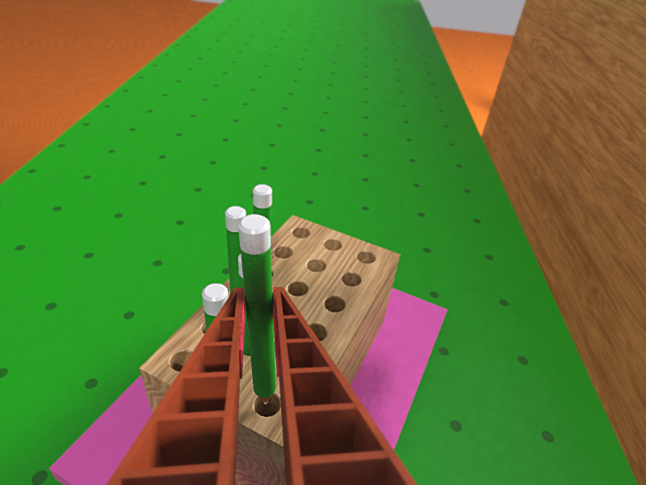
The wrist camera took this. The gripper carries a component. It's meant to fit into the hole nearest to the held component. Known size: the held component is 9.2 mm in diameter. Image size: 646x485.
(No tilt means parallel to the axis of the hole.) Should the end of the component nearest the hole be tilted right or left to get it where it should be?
left
